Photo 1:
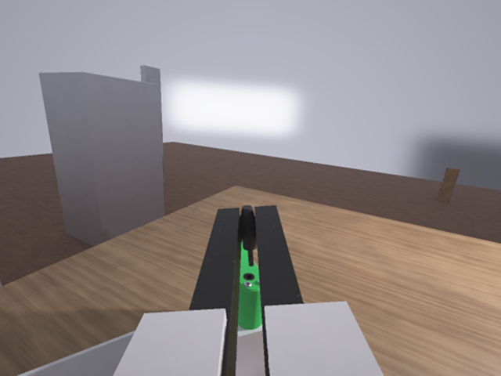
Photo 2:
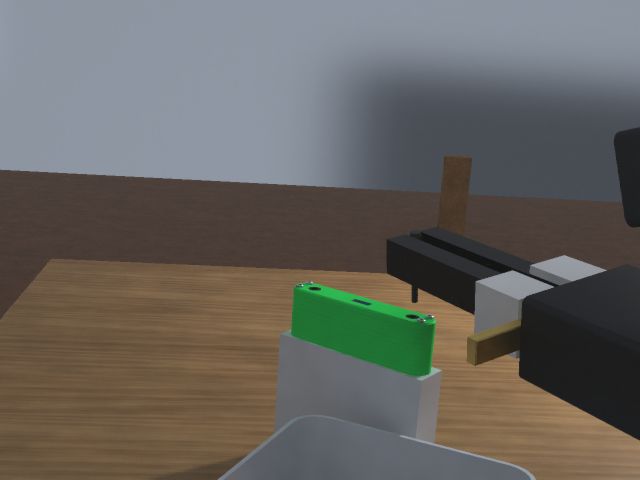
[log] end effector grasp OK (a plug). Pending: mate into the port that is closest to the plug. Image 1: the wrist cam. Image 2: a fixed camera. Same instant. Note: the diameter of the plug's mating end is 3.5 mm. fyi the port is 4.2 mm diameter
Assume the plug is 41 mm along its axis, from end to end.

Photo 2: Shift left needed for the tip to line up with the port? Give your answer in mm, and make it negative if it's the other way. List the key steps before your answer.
Tip at (414, 302), port at (412, 316)
Gap along the axis ≈ 8.1 mm
Pushed straight in, it lands at (413, 316)
Its miss has a component of 0.7 px right
Scale that way ≈ 1.81 px/mm
Offset = 0.7 / 1.81 = 0.4 mm
=> 0.4
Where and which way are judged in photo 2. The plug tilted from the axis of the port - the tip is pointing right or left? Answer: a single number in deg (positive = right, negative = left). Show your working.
Tip at (414, 302)
30 mm back along its center line: (414, 251)
If it were straight, that would be at (419, 250)
The difference has a component of 4.6 px left
At about 1.84 px/mm, that's 4.6 / 1.84 = 2.5 mm
Its upper end leans asin(2.5 / 30) = 5° that way, so its tip points right
=> 5
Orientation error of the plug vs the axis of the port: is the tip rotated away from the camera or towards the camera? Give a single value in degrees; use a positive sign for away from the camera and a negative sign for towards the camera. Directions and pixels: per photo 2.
6
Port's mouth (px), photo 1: (248, 276)
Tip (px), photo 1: (251, 265)
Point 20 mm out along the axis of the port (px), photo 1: (250, 249)
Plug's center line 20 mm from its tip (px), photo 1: (249, 238)
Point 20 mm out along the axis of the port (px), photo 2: (415, 282)
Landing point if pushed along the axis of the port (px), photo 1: (250, 276)
